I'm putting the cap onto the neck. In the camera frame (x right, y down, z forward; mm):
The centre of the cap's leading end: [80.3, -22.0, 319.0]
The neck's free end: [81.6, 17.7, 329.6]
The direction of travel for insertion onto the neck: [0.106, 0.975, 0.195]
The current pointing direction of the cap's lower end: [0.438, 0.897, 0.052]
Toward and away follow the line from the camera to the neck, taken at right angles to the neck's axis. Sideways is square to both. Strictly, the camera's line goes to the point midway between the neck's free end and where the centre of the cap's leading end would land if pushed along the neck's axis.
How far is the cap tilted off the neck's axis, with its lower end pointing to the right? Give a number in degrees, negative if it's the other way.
+21

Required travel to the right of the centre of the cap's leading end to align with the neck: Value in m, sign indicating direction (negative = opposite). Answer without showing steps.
-0.004

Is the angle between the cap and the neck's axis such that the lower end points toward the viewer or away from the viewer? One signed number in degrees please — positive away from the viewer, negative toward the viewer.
-3

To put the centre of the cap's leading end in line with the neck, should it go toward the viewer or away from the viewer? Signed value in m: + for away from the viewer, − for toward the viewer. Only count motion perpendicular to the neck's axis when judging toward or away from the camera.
+0.002
